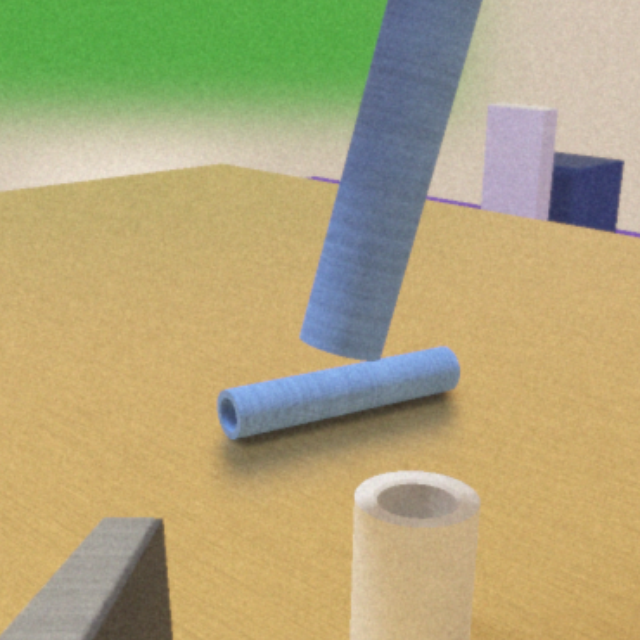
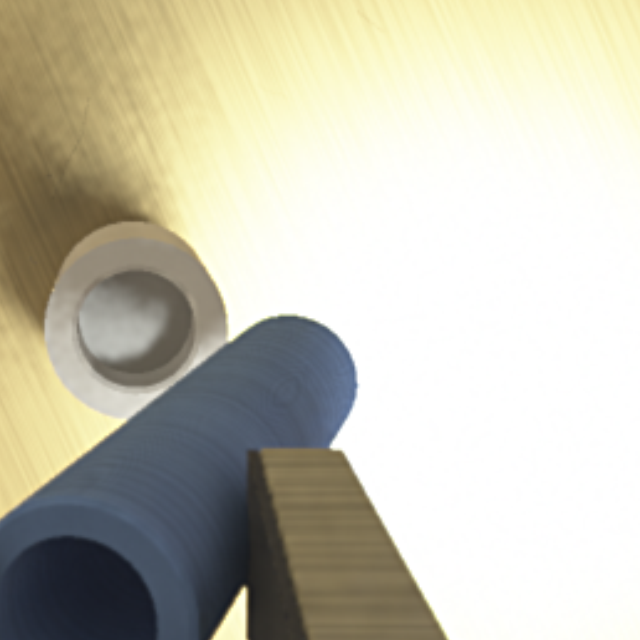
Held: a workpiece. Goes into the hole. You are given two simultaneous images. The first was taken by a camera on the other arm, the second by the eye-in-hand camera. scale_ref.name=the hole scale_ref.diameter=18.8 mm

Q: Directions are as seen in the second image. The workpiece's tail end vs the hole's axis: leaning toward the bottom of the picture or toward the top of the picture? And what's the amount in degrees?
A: 1° down
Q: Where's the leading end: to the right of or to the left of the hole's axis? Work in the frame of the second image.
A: right
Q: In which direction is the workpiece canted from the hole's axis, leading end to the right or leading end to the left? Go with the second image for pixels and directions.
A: right
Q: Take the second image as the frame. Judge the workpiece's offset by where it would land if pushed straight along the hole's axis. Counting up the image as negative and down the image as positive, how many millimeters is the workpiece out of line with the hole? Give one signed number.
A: +1.4 mm
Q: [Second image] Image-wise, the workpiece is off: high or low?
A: Low
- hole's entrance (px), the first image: (417, 497)
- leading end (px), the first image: (340, 347)
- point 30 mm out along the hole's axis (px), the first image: (423, 376)
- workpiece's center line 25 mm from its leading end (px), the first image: (371, 233)
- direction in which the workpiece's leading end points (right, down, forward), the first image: [-0.25, 0.94, 0.25]
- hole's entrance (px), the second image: (136, 329)
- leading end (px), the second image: (289, 381)
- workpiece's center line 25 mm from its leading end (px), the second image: (256, 418)
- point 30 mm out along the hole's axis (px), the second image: (139, 359)
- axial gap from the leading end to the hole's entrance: 38.4 mm
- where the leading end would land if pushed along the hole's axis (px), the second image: (262, 340)
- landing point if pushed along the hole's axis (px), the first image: (336, 508)
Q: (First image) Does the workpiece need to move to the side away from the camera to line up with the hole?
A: Yes
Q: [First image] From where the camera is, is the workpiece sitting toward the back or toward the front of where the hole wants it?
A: front
